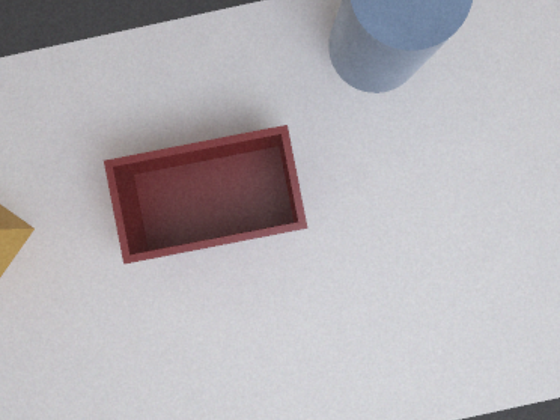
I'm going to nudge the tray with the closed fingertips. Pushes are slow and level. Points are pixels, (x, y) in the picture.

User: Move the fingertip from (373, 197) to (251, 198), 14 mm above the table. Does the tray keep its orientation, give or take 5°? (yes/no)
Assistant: yes

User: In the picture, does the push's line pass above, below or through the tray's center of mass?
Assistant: Through it

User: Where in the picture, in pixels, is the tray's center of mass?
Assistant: (210, 197)

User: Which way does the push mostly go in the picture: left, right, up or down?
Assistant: left
